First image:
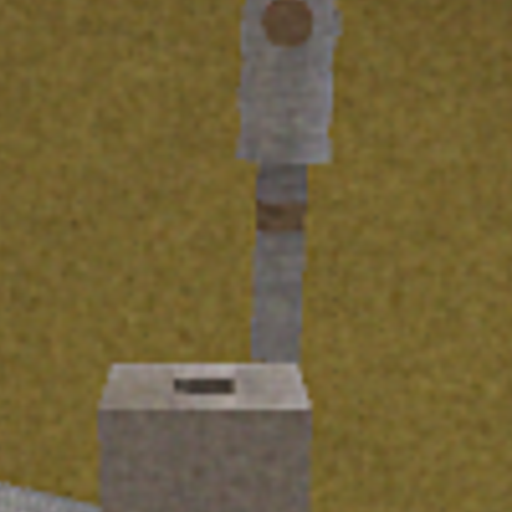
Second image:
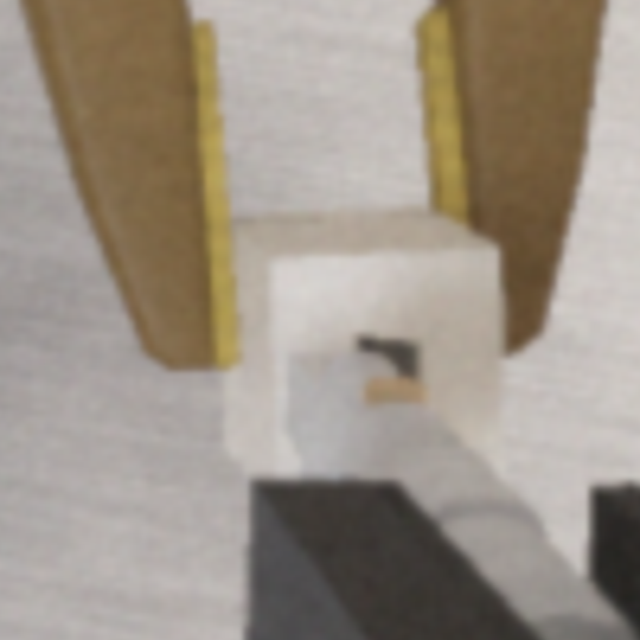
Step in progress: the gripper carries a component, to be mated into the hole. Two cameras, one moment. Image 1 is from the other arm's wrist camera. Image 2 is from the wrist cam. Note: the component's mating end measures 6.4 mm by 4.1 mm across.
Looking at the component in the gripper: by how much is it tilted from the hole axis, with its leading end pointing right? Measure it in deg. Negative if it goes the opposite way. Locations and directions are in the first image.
-2

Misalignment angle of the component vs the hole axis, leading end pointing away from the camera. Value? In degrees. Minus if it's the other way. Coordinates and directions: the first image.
-1

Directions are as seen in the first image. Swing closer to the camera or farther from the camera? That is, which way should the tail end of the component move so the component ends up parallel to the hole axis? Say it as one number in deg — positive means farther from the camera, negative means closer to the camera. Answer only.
-1

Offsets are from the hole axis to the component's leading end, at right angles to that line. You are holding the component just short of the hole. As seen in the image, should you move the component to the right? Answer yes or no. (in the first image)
No

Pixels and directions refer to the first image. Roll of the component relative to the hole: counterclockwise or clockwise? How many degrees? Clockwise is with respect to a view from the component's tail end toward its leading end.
clockwise, 3 degrees
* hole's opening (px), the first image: [204, 385]
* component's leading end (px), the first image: [275, 357]
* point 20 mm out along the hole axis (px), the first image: [204, 146]
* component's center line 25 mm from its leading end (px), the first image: [287, 55]
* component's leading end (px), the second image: [314, 392]
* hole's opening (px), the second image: [388, 382]
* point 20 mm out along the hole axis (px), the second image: [458, 443]
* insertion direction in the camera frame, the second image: [0.03, -0.12, 0.99]
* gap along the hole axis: 2.4 mm
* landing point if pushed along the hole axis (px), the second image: [307, 385]
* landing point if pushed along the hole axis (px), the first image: [275, 385]
